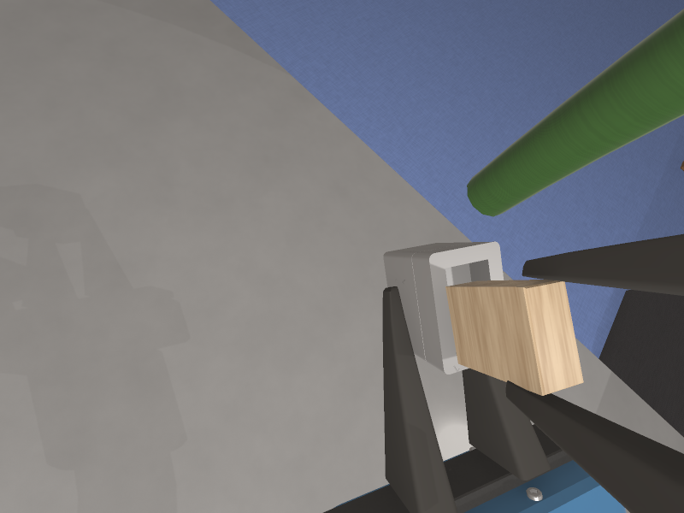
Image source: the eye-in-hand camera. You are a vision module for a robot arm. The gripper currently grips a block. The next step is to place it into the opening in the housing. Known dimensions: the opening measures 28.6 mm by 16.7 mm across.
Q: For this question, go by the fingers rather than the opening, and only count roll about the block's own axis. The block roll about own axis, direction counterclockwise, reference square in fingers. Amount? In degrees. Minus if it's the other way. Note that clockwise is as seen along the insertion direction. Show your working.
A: Across its leading end, its midline runs from (460, 283) to (473, 359)
Square in the fingers, that would run from (469, 283) to (464, 360)
So it's rolled about 16° counterclockwise
Final answer: 16
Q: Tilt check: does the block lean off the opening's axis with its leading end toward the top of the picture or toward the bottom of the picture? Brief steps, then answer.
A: Leading end at (467, 321)
30 mm back along its center line: (554, 335)
If it were straight, that would be at (557, 350)
The difference has a component of 13.8 px toward the top of the picture
At about 4.42 px/mm, that's 13.8 / 4.42 = 3.1 mm
Its back end leans asin(3.1 / 30) = 6° that way, so its leading end points toward the bottom of the picture
Final answer: Down
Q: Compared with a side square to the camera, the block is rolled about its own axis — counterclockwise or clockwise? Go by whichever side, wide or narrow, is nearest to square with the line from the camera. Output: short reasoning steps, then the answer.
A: Across its leading end, its midline runs from (460, 283) to (473, 359)
Square to the camera, that would run from (471, 283) to (463, 359)
So it's rolled about 18° counterclockwise
Final answer: Counterclockwise
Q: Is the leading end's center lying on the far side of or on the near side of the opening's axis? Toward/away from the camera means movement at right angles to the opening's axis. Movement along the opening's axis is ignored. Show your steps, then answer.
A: Leading end at (467, 321), opening at (472, 306)
Gap along the axis ≈ 1.6 mm
Pushed straight in, it lands at (463, 320)
Its miss has a component of 5.0 px to the near side
Scale that way ≈ 2.55 px/mm
Offset = 5.0 / 2.55 = 2.0 mm
Final answer: Near side
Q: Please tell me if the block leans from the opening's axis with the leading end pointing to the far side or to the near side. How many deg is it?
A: Far side, 3°
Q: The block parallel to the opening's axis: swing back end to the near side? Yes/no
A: No
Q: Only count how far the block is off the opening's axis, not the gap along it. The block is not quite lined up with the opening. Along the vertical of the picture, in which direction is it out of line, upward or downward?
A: Downward
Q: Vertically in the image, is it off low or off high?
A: Low
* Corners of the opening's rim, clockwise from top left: (445, 268), (488, 259), (498, 342), (456, 355)
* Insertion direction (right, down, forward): [-0.29, -0.02, 0.96]
